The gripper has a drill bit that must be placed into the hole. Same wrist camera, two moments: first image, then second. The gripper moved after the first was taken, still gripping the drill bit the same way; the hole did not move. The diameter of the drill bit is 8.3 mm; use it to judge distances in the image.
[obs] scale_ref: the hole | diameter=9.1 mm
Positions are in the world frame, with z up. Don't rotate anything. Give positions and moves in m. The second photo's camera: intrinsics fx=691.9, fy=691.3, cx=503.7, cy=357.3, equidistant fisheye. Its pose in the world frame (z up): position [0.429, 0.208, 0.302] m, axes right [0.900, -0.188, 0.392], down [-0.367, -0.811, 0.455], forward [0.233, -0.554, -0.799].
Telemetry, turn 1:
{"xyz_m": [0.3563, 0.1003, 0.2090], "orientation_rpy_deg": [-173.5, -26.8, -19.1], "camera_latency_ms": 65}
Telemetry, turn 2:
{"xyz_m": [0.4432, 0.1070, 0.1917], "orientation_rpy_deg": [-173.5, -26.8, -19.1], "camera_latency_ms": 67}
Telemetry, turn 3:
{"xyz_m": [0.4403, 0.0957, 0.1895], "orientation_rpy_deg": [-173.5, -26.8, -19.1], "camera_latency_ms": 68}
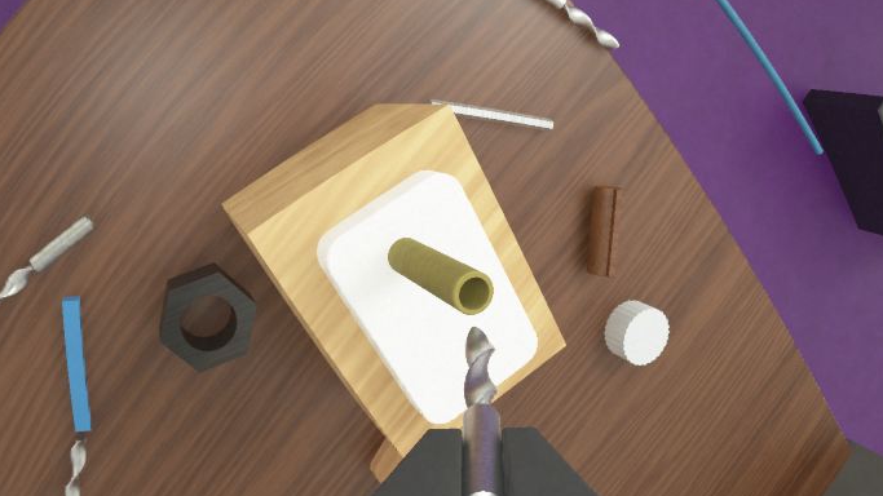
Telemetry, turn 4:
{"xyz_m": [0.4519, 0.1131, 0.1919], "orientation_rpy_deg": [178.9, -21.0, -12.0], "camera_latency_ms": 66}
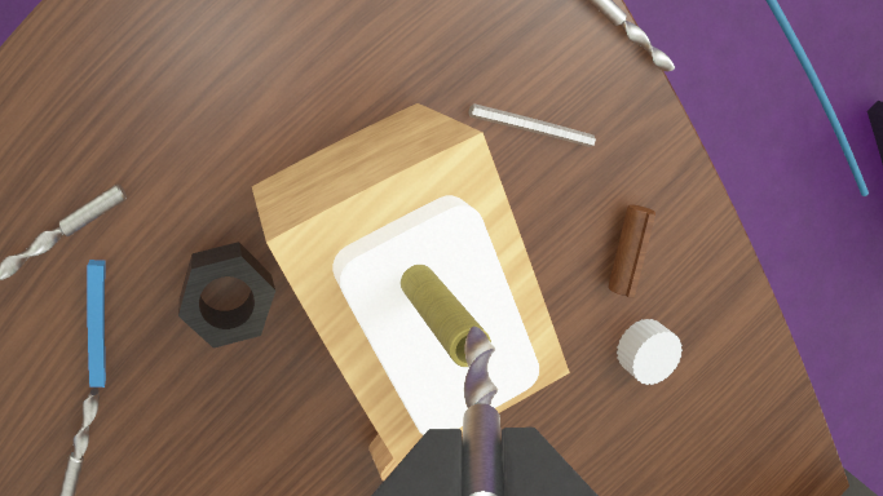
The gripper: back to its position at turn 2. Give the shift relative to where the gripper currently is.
[-0.0087, -0.0061, -0.0002]

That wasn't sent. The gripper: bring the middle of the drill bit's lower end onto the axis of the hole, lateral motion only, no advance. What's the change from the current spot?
[-0.0029, -0.0029, 0.0000]
